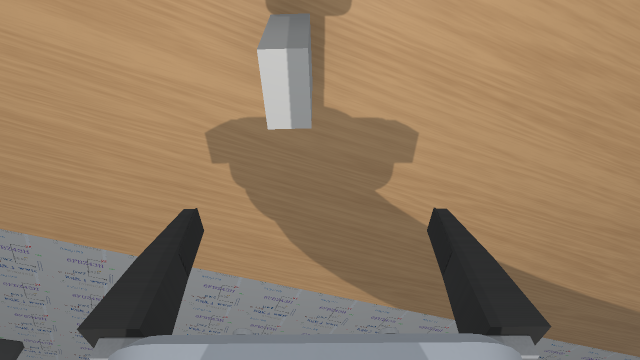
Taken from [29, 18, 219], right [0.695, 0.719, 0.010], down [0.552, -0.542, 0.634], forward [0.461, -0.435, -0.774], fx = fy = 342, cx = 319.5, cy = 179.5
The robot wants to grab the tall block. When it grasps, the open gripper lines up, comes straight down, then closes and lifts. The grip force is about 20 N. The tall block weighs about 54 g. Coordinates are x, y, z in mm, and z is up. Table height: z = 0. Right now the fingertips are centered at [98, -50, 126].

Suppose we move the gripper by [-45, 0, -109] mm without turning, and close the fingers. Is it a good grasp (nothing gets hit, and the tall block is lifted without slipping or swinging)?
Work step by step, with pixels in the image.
Open fingertips: [183, 43] and [338, 44]
Their height above the table: 17 mm
Way in: clear.
The fingers overlap it by 44 mm from their tips.
Width at the pads: 24 mm
Once gripped, the pads press on it about 5° from head-on.
Weight: about 54 g
Center of mass: [289, 68], 9 mm horizontally from the middle of where it's gripped
The pads can hold that.
Answer: Yes.

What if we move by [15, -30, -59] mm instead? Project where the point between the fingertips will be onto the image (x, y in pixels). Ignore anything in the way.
[298, 183]
